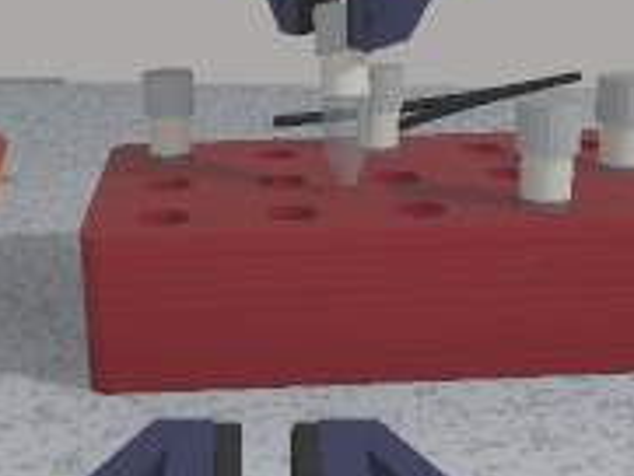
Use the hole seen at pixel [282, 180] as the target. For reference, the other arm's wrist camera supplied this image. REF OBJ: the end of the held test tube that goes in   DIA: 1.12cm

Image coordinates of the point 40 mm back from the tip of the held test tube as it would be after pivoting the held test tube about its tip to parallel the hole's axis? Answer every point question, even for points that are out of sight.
(347, 18)
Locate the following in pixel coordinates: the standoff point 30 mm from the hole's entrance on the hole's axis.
(280, 63)
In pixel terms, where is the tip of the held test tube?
(347, 186)
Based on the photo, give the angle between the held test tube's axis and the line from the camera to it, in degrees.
90°
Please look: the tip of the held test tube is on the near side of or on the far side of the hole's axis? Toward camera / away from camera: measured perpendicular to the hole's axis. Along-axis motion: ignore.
Near side
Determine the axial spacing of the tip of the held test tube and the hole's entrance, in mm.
2 mm
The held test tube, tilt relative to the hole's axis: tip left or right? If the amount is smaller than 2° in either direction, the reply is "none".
none
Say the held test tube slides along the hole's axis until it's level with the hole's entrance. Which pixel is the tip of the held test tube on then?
(347, 195)
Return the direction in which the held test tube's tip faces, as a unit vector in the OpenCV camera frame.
[0.03, 1.00, -0.01]
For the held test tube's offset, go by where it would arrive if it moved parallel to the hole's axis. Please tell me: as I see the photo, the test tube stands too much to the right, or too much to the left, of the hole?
Too much to the right
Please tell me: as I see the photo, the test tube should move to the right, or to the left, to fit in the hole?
To the left
